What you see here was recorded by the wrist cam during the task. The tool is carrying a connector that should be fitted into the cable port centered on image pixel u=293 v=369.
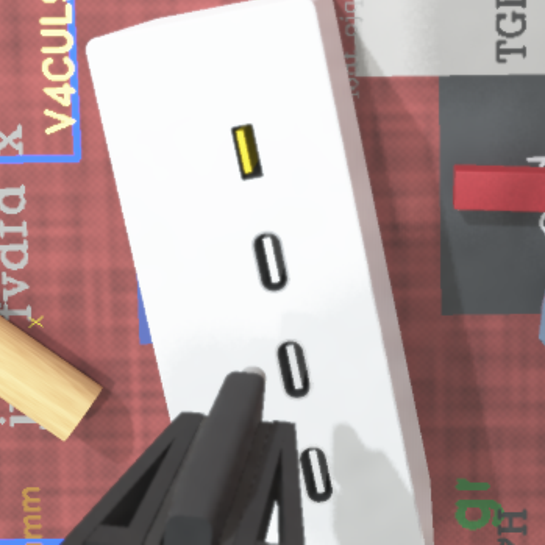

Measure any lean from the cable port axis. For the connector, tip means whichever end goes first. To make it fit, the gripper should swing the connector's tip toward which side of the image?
Left
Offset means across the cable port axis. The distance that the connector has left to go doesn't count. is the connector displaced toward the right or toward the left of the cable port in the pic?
toward the left
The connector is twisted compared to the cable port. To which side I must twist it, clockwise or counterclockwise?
Counterclockwise
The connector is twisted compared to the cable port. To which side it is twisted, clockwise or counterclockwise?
Clockwise
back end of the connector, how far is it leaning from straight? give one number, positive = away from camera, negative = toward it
-3°
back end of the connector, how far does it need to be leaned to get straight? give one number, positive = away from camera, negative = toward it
+3°
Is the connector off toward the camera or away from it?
toward
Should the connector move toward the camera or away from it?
away
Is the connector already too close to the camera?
Yes
